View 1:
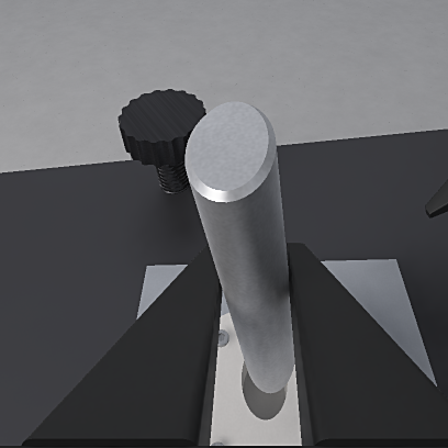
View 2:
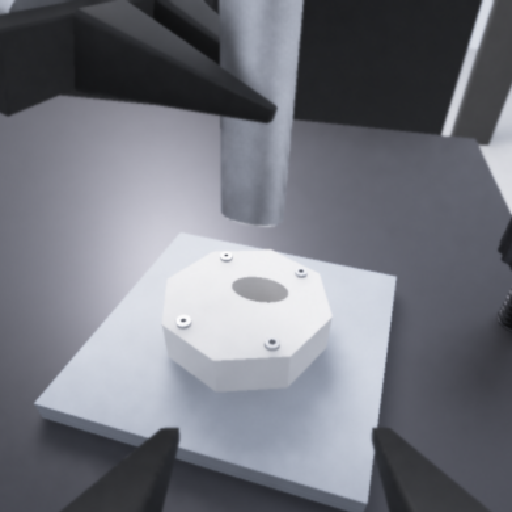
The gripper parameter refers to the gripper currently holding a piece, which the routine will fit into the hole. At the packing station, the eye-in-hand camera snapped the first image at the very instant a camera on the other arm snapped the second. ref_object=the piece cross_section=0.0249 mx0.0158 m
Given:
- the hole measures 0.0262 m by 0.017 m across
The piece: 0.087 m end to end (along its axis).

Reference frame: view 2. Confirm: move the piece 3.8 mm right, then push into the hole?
No. Tilt the piece's rear end 6° towards the camera, pivoting on its tip. Then make that move, and push it straight in.

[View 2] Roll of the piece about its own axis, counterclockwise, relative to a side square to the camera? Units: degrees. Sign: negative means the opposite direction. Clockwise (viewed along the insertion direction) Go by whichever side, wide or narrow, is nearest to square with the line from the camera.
-19
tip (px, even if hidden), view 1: (270, 348)
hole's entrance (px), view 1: (264, 378)
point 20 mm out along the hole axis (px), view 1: (265, 356)
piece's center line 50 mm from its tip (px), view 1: (252, 259)
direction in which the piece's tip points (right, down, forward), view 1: [0.10, 0.75, 0.65]
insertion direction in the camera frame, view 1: [0.00, 0.76, 0.65]
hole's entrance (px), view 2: (260, 289)
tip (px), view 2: (251, 218)
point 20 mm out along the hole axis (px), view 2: (261, 251)
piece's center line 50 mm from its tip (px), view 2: (257, 69)
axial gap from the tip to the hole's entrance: 35.5 mm
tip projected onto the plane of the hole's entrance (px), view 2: (251, 289)
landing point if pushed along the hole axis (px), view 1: (268, 389)
